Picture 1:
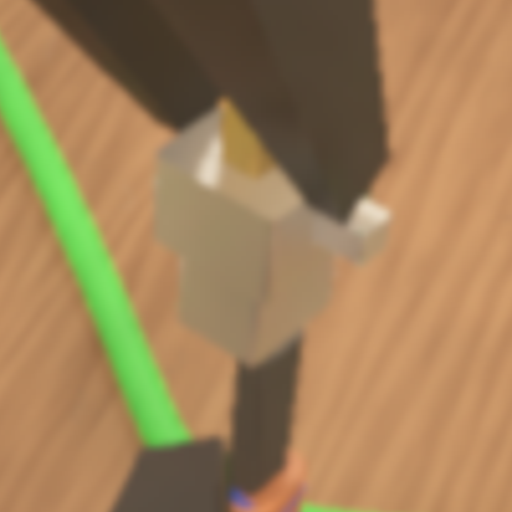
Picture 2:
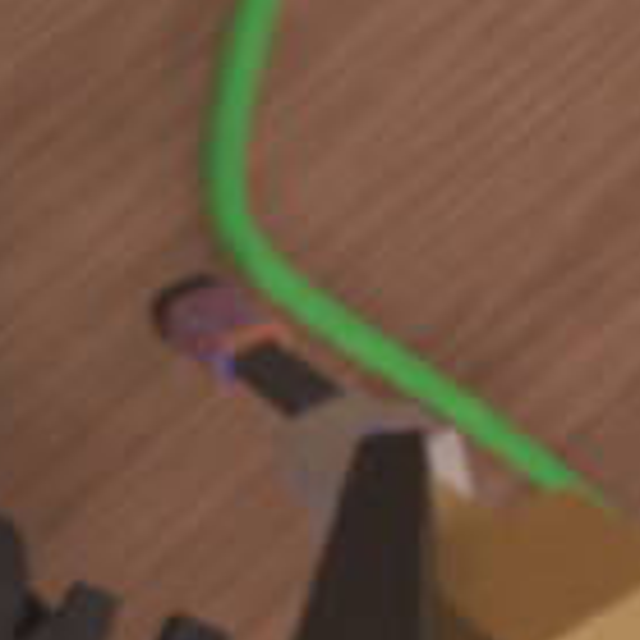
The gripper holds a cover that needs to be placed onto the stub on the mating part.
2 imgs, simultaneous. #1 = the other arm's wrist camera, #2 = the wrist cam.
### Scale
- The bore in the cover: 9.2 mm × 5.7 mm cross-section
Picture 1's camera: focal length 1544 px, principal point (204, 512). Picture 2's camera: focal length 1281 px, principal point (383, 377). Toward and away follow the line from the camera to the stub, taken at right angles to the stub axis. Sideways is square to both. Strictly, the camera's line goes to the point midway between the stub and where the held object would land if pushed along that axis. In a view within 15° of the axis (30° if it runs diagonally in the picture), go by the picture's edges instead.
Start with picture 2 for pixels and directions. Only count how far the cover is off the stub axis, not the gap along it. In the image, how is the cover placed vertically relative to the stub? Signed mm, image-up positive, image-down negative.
-4 mm
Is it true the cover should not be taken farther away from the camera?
No
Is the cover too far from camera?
No
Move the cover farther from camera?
Yes
